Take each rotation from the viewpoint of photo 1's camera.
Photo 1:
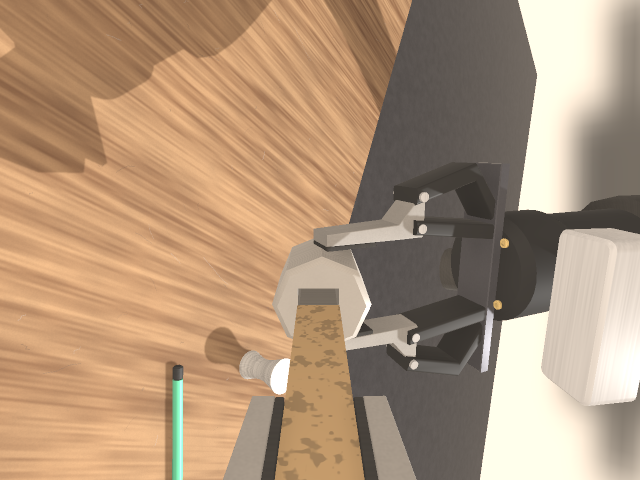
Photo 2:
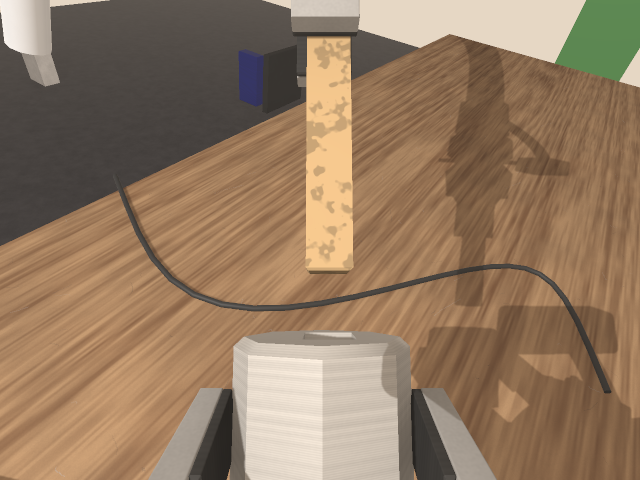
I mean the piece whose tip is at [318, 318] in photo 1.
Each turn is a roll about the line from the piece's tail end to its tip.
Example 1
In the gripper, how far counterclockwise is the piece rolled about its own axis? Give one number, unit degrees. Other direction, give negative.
0
